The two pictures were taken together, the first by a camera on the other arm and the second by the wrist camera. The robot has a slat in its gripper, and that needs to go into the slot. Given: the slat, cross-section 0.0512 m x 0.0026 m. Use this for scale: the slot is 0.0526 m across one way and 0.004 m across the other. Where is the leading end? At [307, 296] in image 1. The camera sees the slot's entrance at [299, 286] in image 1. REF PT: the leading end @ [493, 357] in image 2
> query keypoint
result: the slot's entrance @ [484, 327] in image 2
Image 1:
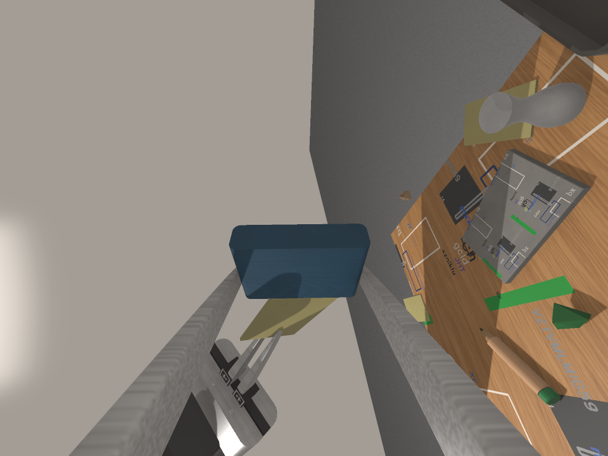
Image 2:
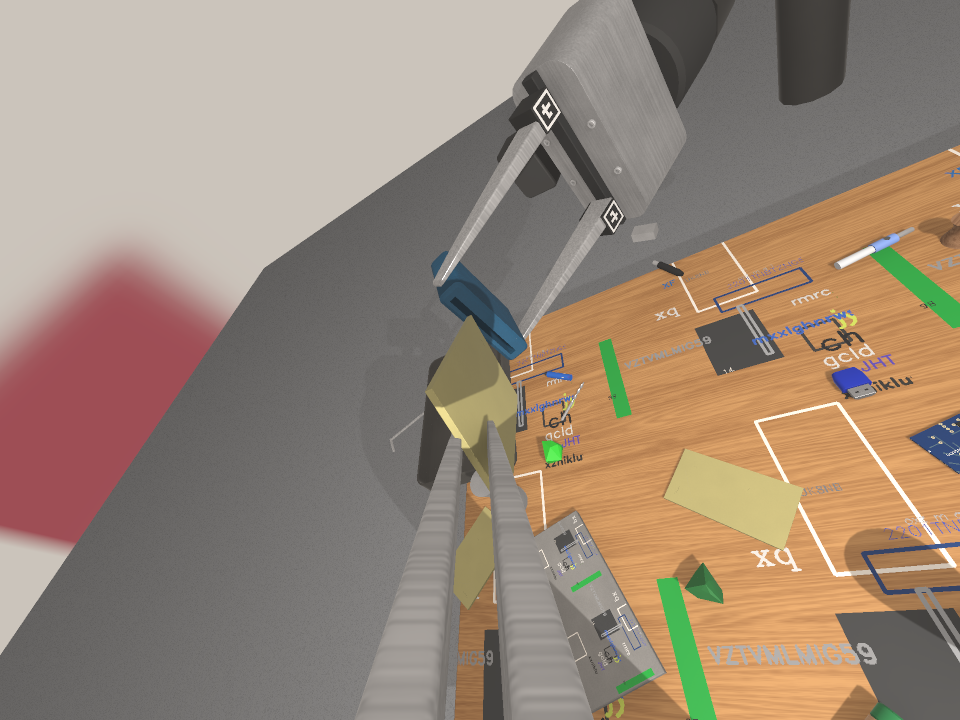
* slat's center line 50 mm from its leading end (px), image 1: [281, 322]
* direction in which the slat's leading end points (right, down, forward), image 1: [0.40, -0.61, -0.68]
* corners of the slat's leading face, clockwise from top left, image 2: [466, 316], [471, 314], [517, 395], [513, 397]
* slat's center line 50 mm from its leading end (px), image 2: [482, 401]
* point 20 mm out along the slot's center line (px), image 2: [493, 347]
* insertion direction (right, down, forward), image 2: [-0.20, -0.59, 0.78]
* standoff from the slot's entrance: 20.0 mm
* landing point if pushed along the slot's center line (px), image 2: [485, 337]
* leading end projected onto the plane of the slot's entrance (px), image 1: [307, 279]

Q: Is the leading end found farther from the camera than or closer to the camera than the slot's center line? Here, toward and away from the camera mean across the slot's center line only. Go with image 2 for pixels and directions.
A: farther

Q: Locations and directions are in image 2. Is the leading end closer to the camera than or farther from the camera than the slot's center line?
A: farther

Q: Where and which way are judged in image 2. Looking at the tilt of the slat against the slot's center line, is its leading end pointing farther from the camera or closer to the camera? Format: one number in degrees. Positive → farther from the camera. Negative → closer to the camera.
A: 21

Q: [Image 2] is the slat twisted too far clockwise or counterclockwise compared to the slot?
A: clockwise

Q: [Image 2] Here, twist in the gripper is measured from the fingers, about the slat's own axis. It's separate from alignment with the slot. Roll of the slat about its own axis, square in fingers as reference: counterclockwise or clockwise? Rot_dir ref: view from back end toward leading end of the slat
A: counterclockwise

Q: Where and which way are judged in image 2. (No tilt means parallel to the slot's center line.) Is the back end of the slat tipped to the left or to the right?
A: left

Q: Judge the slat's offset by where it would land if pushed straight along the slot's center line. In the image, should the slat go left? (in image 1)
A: Yes

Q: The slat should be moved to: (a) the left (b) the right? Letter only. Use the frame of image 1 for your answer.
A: a

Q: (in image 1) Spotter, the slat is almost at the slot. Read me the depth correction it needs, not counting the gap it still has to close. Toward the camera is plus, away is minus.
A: +4.3 mm

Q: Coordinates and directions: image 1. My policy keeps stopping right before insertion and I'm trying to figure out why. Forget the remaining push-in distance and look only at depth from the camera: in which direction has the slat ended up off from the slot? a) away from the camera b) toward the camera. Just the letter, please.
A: a
